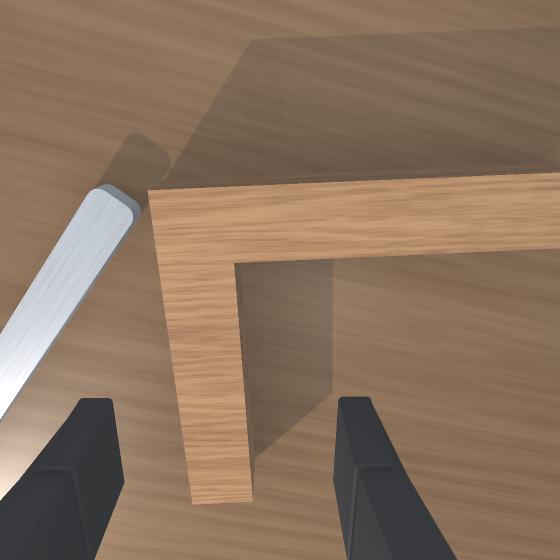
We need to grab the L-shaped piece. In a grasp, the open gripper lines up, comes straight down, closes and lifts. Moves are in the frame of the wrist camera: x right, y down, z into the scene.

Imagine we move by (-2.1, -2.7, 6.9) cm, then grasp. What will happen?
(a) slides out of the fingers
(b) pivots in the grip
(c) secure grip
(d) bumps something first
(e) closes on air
e
